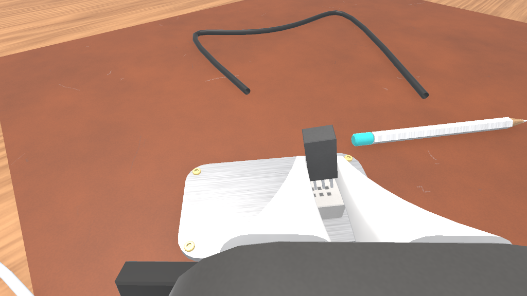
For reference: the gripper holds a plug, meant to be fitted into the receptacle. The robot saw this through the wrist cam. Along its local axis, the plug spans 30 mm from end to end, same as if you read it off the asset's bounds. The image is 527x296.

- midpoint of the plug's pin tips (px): (323, 184)
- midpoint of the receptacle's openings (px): (320, 191)
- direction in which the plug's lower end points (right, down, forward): [0.20, 0.71, 0.68]
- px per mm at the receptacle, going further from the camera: 1.7
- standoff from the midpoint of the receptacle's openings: 4.2 mm
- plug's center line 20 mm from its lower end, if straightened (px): (330, 152)
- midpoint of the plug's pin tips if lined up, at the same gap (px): (321, 185)
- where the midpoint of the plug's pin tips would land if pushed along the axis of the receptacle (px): (321, 190)
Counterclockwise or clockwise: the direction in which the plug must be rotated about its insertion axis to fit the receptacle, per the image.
counterclockwise
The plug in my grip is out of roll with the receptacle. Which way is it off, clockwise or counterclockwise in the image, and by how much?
Clockwise, by 7°.
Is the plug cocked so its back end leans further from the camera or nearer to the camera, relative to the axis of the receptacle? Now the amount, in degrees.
nearer, 4 degrees
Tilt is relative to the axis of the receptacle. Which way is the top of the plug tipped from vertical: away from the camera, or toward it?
toward
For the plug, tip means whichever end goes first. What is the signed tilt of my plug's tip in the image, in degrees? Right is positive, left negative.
11°
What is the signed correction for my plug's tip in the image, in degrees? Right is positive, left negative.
-11°
